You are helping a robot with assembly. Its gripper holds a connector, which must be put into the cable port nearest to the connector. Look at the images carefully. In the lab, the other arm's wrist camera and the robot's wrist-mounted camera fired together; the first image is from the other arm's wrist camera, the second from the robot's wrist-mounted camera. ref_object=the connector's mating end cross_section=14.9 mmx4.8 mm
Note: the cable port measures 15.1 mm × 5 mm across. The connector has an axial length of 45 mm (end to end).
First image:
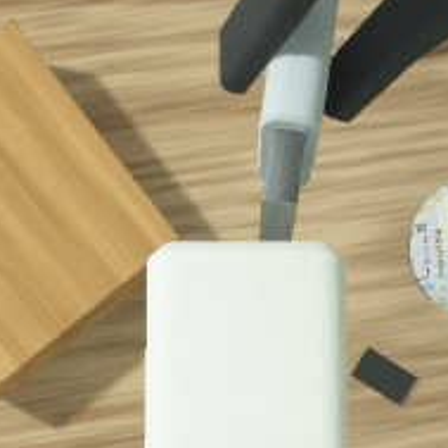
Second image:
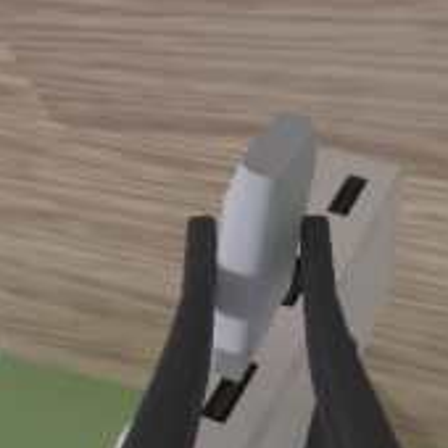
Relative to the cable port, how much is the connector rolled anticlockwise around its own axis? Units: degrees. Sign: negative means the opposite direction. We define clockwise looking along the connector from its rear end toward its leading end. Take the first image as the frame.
+1

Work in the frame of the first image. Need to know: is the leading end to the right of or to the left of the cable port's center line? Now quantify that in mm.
Right, 2.1 mm

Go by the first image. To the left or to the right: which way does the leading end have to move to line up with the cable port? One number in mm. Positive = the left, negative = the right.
+2.1

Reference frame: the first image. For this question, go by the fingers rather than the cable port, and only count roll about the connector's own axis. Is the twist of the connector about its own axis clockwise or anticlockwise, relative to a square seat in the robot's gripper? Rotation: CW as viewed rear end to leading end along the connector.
Clockwise

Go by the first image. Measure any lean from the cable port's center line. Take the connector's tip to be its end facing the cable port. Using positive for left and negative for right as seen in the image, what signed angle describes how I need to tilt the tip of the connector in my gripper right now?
-8°

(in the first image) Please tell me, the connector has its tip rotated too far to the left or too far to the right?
Too far to the left.

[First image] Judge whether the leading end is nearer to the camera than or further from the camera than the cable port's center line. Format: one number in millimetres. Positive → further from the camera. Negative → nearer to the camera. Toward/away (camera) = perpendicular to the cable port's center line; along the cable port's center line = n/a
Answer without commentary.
+1.8

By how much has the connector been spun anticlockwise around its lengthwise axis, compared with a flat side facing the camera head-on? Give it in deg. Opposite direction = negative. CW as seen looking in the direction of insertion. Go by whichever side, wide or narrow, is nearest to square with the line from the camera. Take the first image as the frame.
0
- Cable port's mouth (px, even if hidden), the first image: (261, 294)
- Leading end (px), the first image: (276, 225)
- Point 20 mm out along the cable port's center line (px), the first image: (261, 153)
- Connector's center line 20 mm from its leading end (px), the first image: (295, 90)
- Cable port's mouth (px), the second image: (230, 389)
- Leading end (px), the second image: (243, 347)
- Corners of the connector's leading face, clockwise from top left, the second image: (248, 313), (273, 323), (238, 384), (212, 373)
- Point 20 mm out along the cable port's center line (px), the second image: (226, 311)
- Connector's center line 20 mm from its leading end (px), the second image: (257, 269)
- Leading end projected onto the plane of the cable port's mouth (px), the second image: (244, 386)
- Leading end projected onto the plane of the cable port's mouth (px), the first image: (276, 298)
